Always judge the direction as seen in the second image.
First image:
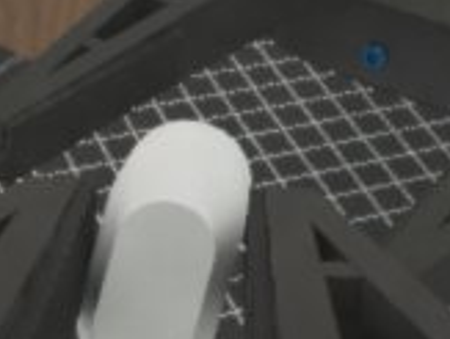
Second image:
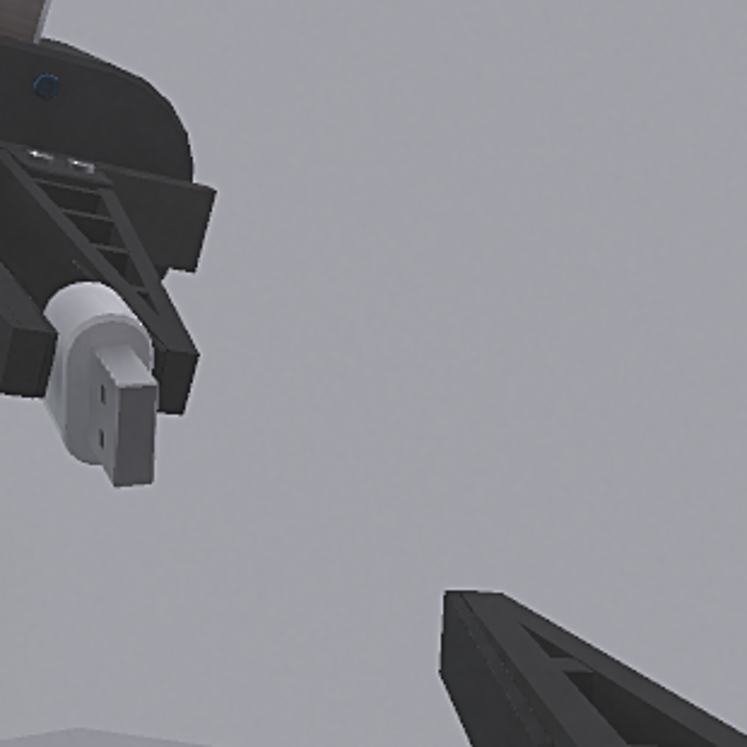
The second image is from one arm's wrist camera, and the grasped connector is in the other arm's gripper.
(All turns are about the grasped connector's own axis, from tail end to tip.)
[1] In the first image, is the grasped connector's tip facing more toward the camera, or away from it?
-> Away
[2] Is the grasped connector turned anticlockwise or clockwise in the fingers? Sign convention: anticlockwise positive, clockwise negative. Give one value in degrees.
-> 13
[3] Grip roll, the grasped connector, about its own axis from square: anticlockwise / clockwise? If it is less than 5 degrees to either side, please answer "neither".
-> Anticlockwise
